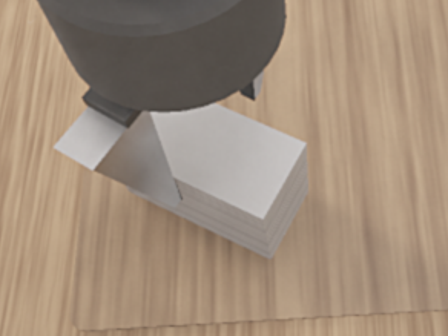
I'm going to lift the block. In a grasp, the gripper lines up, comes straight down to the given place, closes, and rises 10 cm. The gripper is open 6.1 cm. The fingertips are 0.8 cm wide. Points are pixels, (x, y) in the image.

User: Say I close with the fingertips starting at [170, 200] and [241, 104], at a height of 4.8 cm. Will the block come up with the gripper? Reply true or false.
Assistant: true
